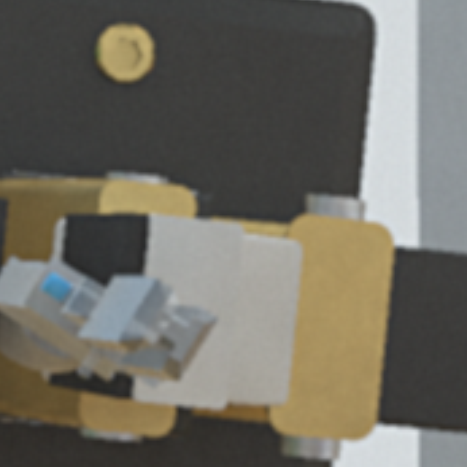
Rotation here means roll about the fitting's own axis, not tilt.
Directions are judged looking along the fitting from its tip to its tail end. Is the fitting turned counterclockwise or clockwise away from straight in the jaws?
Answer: Clockwise
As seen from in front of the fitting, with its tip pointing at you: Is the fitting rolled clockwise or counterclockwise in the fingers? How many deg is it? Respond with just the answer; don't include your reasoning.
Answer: Clockwise, 27°
